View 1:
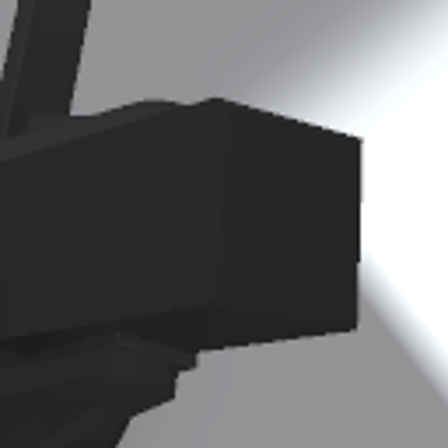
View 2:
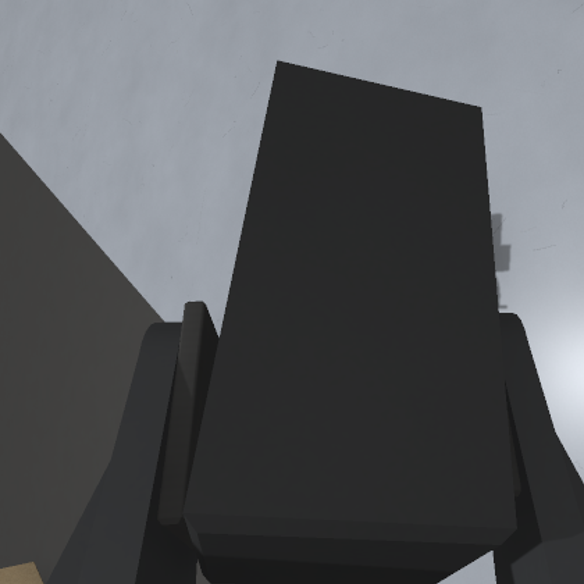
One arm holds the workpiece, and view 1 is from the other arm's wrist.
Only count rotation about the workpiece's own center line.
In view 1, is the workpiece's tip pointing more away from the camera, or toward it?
Toward
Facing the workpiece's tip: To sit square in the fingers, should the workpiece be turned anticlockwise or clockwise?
Clockwise
